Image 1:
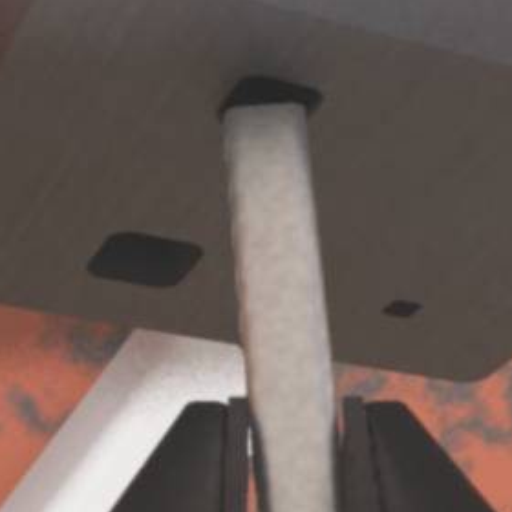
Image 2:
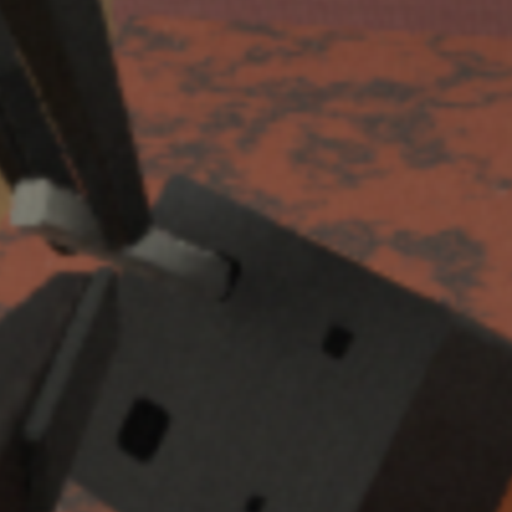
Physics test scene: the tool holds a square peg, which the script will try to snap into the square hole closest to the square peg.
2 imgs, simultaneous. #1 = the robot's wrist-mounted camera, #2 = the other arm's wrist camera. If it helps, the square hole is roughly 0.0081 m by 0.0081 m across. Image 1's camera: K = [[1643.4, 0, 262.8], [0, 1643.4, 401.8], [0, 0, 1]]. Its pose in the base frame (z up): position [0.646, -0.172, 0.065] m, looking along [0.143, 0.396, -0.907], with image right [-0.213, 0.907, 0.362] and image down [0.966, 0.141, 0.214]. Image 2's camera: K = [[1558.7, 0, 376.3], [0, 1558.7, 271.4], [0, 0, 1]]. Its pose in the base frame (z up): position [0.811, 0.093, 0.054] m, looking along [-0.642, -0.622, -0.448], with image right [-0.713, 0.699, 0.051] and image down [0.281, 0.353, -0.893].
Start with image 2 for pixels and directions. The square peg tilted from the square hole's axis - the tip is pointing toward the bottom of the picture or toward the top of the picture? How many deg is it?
0°
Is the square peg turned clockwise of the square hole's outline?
No.
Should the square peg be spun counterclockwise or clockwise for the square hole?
Clockwise
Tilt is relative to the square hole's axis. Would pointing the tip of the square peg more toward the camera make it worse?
No
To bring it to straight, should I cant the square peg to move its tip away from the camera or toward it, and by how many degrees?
Tip toward the camera, 3°
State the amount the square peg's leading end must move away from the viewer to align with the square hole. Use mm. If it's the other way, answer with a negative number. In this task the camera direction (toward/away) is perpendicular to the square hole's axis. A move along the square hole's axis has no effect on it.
0
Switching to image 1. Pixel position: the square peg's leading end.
x=264, y=127
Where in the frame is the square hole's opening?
x=268, y=106
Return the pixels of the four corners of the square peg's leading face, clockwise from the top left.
x=223, y=108, x=305, y=102, x=303, y=145, x=225, y=150
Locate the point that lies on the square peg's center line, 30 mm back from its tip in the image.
x=292, y=419
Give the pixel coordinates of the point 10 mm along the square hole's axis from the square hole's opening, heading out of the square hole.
x=272, y=197
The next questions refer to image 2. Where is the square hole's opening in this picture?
x=220, y=276
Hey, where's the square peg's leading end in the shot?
x=211, y=279
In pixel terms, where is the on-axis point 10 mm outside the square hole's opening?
x=185, y=262
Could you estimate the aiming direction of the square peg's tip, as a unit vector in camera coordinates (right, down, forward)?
[0.52, 0.26, 0.82]
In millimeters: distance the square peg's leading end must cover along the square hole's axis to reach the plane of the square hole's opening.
2 mm
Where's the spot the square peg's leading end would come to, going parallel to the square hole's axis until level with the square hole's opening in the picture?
x=217, y=281
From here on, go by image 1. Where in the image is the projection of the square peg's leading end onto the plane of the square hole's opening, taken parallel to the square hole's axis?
x=263, y=112
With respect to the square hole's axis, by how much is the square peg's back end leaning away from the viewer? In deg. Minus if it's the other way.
2
